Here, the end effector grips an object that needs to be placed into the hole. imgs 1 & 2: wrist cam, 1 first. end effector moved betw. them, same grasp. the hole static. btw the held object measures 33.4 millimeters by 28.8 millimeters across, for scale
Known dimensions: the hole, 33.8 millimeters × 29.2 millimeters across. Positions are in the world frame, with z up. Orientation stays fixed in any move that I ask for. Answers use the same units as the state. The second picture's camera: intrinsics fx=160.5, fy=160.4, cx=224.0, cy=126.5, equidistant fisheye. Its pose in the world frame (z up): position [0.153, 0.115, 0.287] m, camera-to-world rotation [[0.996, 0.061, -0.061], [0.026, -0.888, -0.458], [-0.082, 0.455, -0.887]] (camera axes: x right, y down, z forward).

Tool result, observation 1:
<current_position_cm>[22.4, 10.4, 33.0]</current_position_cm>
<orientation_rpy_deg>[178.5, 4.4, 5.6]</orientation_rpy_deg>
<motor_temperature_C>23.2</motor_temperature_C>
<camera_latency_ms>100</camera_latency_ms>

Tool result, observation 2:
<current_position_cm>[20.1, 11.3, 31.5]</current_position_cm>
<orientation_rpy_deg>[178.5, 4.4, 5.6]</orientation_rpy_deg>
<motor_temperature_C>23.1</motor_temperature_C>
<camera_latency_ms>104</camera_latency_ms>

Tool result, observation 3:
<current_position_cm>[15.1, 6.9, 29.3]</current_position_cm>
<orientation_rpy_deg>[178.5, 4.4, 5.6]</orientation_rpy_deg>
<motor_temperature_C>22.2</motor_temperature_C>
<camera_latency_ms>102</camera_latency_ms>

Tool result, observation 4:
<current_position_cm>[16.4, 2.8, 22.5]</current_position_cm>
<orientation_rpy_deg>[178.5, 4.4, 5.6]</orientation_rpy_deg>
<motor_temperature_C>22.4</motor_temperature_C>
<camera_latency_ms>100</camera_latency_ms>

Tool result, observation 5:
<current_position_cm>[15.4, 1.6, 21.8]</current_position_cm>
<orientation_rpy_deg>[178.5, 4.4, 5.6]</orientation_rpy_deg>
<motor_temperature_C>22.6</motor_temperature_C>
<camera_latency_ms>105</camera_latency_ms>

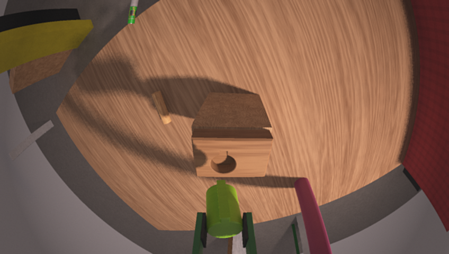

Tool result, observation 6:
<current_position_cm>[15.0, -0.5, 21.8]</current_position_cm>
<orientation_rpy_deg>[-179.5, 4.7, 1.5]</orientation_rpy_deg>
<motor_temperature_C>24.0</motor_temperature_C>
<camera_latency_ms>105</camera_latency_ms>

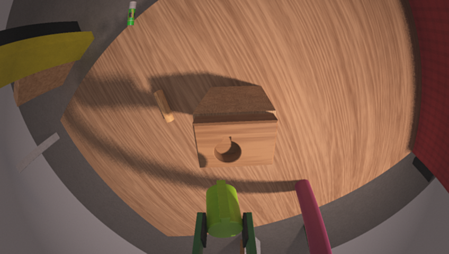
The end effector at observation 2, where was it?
[20.1, 11.3, 31.5]
